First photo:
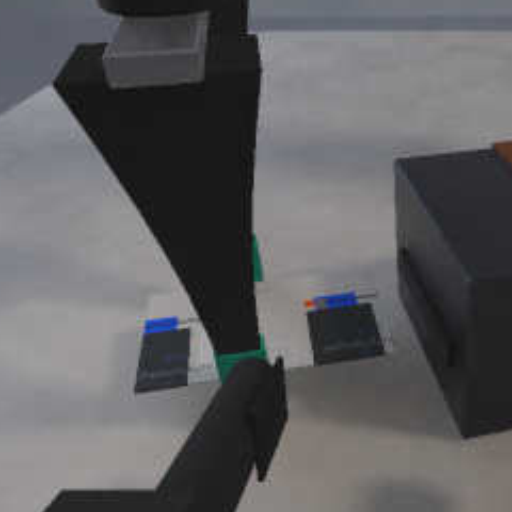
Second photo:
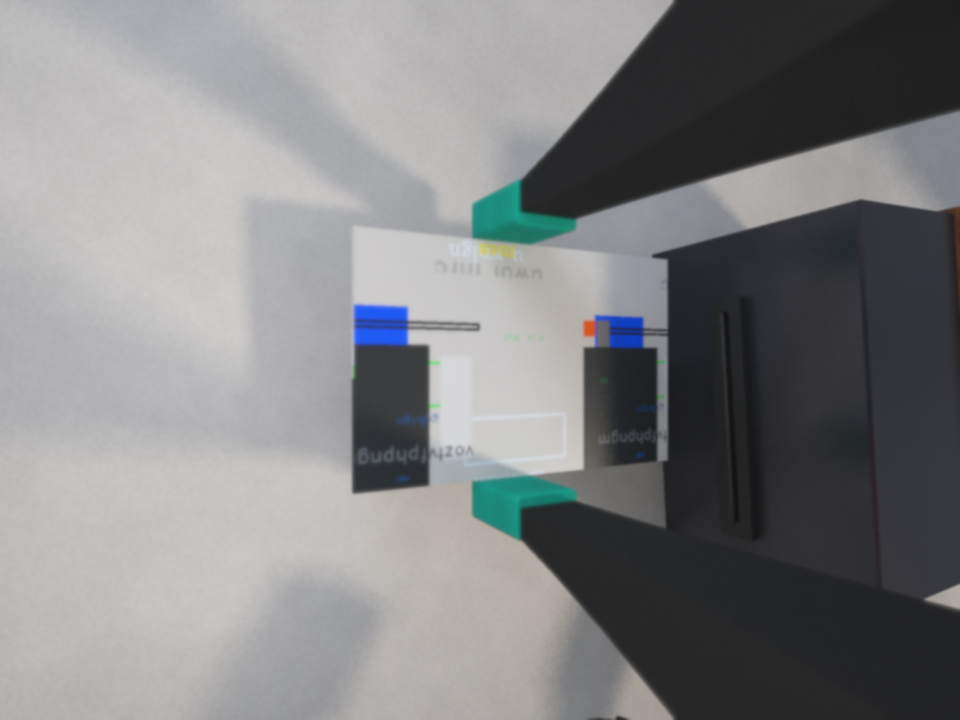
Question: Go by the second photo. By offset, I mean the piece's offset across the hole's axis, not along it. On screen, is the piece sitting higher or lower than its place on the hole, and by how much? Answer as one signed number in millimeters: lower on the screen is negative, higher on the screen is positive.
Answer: +16.6 mm
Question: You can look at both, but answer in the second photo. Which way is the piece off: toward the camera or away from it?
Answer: Away from the camera, 9.1 mm.
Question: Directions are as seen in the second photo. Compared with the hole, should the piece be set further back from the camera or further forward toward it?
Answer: Further forward
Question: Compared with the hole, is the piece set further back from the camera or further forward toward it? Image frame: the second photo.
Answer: Further back
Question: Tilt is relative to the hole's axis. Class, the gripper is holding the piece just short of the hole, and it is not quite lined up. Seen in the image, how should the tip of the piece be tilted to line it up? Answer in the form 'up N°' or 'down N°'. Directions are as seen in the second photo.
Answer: up 2°
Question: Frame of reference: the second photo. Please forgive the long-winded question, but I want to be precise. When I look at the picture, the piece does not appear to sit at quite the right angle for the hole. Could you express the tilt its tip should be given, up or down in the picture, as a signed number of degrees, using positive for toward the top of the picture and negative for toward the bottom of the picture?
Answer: +2°
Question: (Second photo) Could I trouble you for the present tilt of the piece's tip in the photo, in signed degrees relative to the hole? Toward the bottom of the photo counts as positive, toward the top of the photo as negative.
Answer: +2°
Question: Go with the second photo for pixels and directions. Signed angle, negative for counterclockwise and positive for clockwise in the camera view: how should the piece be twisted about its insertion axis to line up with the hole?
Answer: -2°
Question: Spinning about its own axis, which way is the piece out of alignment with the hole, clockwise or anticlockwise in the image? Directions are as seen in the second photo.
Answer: It's out clockwise.
